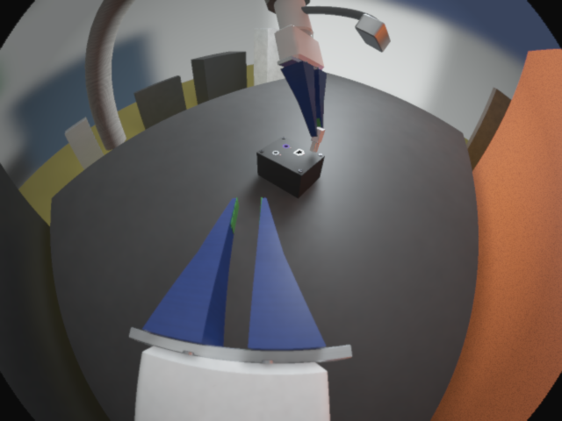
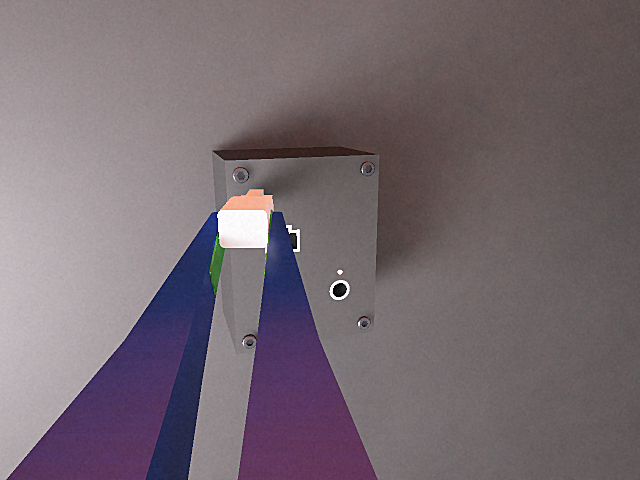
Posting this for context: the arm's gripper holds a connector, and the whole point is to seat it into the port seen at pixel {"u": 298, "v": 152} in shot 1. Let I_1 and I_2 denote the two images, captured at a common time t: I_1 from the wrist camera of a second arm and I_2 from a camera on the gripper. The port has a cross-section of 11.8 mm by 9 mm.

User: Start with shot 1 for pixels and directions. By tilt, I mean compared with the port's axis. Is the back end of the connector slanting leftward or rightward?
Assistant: It slants rightward.

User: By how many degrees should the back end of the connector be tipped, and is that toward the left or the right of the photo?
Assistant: 8°, toward the left.

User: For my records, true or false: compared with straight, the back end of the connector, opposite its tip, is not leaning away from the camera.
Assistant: False

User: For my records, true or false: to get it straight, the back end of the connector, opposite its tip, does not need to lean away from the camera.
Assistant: True

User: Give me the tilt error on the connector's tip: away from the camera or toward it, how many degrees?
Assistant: Toward the camera, 17°

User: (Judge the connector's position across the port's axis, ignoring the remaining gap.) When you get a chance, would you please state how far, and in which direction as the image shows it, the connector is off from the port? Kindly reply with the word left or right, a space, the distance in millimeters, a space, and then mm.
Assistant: right 20.4 mm

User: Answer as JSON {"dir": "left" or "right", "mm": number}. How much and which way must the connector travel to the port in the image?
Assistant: {"dir": "left", "mm": 20.4}
